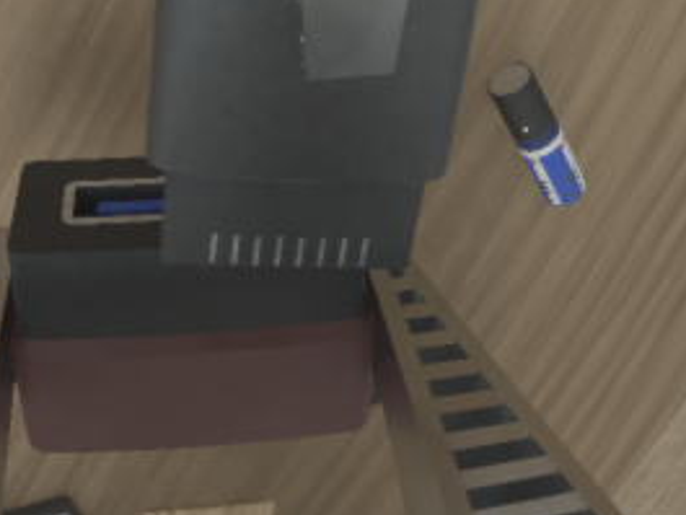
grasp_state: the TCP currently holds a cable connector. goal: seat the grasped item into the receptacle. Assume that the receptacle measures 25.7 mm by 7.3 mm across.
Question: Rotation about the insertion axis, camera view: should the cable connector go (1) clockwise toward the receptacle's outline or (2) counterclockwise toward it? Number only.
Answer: 2
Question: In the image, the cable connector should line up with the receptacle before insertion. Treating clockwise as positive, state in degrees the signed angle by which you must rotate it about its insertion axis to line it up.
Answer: -2°
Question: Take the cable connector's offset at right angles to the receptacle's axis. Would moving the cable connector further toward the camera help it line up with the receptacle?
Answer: No
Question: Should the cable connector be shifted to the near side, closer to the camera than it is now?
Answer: No
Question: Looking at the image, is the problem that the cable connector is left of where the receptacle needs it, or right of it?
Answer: It's right of it.
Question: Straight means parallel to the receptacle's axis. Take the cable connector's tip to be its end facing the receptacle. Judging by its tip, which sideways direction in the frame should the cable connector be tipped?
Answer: Right
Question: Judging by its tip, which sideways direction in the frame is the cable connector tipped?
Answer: Left
